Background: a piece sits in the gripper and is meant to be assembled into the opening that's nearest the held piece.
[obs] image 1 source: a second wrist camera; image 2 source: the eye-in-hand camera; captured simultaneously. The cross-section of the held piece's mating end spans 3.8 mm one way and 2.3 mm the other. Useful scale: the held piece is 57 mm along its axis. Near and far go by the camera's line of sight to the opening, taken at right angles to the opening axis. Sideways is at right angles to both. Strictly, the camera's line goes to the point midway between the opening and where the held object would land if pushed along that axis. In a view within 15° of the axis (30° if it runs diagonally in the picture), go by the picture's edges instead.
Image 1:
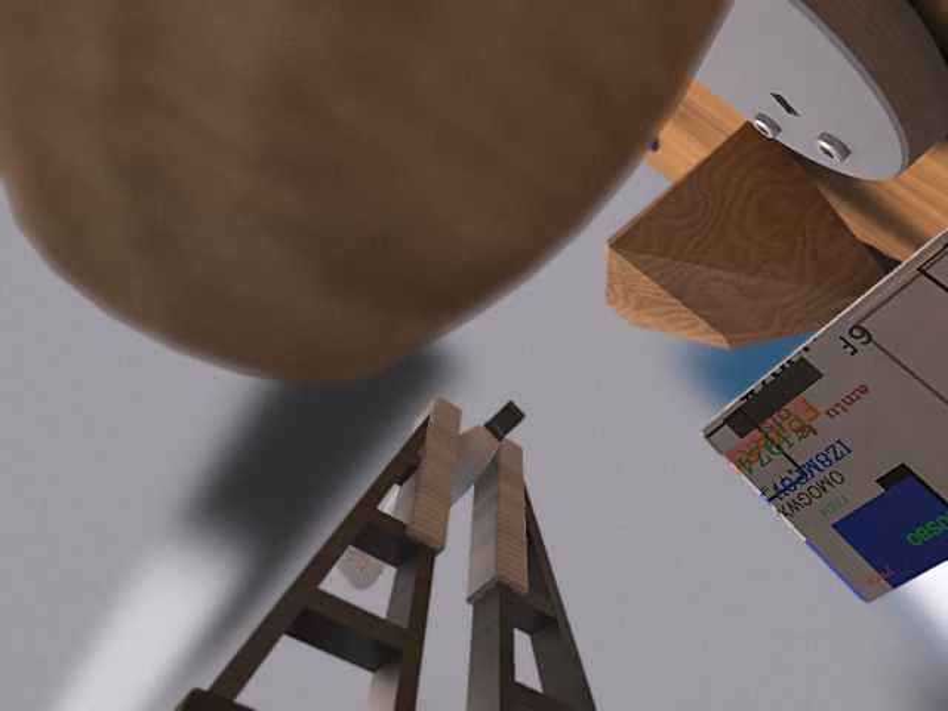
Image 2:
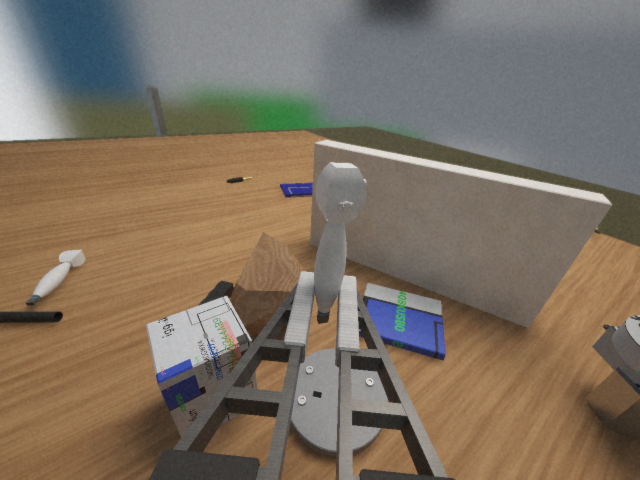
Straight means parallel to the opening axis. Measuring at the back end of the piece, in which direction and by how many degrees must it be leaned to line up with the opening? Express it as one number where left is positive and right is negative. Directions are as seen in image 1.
-3°

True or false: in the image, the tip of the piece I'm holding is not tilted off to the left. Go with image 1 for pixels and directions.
True

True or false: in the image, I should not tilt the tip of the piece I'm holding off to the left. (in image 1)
False

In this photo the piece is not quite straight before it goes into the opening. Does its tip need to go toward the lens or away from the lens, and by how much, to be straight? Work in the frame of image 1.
Away from the lens, 2°

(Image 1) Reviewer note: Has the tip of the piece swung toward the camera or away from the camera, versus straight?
The tip has swung 2° toward the camera.

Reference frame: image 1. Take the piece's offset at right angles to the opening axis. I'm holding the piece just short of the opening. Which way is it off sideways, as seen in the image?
Right.

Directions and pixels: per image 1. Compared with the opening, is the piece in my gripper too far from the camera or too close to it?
It's too close to the camera.

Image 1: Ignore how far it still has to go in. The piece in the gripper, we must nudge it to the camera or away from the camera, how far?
Away from the camera, 3.6 mm.

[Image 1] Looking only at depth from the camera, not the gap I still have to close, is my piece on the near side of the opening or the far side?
It's on the near side.
